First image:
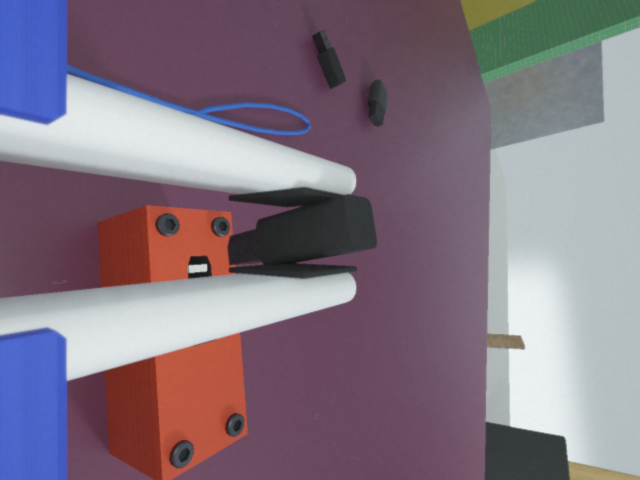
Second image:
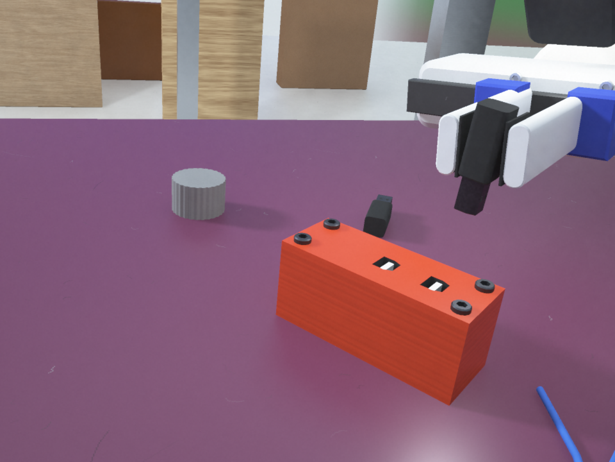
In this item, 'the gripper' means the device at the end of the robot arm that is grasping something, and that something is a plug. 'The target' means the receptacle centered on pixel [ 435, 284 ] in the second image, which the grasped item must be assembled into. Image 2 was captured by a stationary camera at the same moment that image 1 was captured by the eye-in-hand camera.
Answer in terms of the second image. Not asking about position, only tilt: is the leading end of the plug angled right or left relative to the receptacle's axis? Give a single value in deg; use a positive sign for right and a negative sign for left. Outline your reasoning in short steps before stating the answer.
Leading end at (468, 209)
30 mm back along its center line: (493, 122)
If it were straight, that would be at (488, 120)
The difference has a component of 5.1 px right
At about 3.36 px/mm, that's 5.1 / 3.36 = 1.5 mm
Its back end leans asin(1.5 / 30) = 3° that way, so its leading end points left
Answer: -3
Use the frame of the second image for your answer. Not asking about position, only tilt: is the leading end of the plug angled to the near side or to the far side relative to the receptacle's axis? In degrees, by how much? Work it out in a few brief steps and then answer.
If it were straight, the plug would be seen about 68° from end-on
It's seen about 66° from end-on
Its back end leans 68 - 66 = 2° to the near side, so its leading end points to the far side
Answer: Far side, 2°
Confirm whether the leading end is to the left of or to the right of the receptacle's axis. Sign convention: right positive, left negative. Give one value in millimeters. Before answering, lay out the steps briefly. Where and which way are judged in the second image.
Leading end at (468, 209), receptacle at (435, 284)
Gap along the axis ≈ 27.3 mm
Pushed straight in, it lands at (452, 280)
Its miss has a component of 16.1 px right
Scale that way ≈ 2.97 px/mm
Offset = 16.1 / 2.97 = 5.4 mm
Answer: +5.4
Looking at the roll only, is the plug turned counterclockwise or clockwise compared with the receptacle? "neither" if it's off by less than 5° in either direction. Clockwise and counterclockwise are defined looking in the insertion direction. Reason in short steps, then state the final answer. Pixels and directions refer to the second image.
Across its leading end, its midline runs from (458, 205) to (479, 213)
Matched to the receptacle, that would run from (458, 205) to (479, 213)
So it's rolled about 0°
Answer: neither
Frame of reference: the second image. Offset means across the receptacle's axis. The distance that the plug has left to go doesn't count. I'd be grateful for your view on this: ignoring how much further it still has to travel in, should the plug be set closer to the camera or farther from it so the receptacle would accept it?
closer
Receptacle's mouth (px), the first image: (199, 268)
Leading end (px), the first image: (239, 250)
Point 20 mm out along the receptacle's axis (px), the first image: (242, 263)
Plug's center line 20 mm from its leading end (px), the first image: (300, 236)
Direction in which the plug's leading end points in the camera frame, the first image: [-0.80, 0.17, 0.57]
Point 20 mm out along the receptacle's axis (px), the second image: (446, 232)
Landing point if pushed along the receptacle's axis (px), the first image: (179, 258)
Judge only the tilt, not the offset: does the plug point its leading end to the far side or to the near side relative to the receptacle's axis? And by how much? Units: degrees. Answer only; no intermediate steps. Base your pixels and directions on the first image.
Near side, 1°
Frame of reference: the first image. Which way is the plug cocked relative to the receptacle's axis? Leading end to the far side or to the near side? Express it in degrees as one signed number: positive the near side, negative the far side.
+1
